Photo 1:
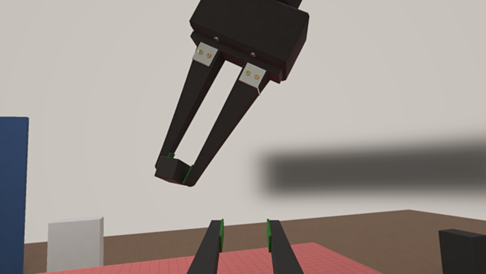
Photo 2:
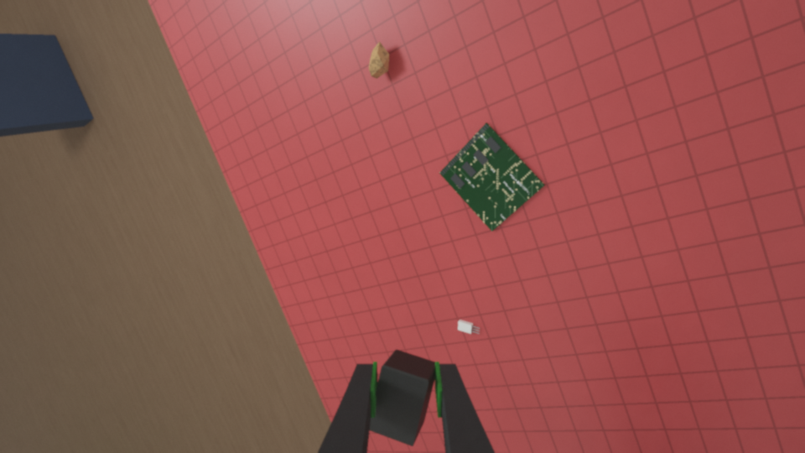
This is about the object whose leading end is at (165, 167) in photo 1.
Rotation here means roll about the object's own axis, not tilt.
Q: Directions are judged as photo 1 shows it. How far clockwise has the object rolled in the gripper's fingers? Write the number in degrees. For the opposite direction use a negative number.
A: -15.3
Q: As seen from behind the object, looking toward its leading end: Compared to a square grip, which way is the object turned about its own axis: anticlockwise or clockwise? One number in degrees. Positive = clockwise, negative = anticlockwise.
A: 15.3
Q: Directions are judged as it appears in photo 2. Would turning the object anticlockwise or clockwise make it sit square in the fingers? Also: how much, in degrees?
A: 15.3 deg anticlockwise
